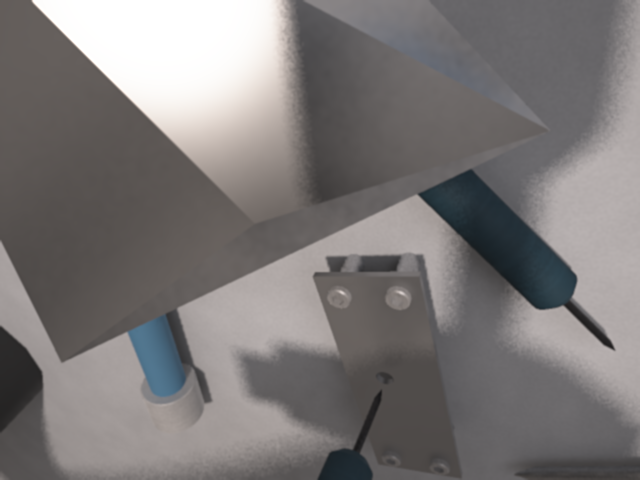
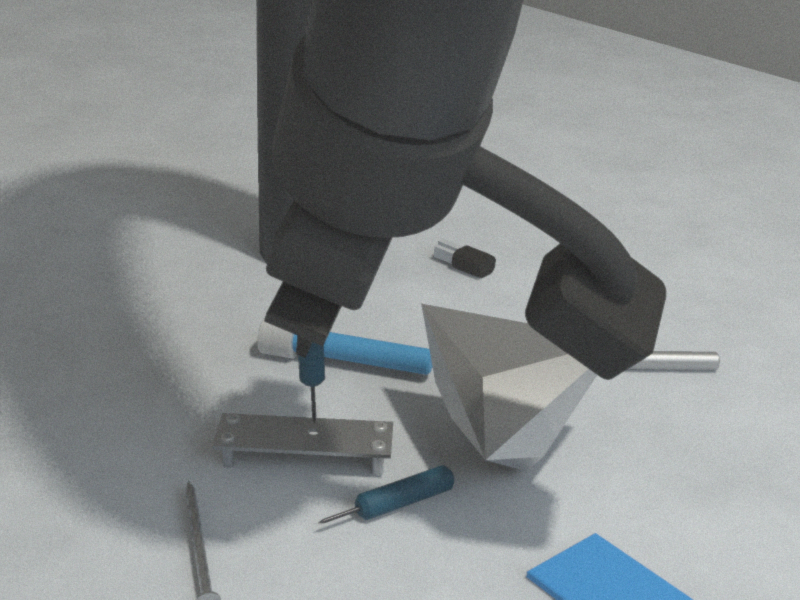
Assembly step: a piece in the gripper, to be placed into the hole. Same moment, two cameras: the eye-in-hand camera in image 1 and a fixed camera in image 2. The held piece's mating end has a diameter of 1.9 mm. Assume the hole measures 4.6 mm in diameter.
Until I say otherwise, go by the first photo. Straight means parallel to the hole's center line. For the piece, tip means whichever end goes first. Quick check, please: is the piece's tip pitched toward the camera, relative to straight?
Yes
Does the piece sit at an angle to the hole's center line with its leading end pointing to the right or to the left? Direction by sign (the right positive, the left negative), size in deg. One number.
5
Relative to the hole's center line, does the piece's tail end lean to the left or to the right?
Left
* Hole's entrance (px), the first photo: x=384, y=378
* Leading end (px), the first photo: x=381, y=390
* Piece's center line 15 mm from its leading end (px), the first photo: x=359, y=443
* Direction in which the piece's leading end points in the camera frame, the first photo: [0.42, -0.62, 0.66]
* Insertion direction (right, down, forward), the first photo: [0.34, -0.57, 0.75]
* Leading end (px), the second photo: x=314, y=423
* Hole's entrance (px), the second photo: x=313, y=431
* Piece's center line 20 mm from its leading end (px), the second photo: x=312, y=380
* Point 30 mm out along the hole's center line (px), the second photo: x=313, y=370
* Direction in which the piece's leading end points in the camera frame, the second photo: [0.02, 0.94, 0.35]
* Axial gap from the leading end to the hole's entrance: 4.1 mm
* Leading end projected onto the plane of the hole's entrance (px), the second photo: x=314, y=431
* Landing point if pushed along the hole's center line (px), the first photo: x=385, y=377
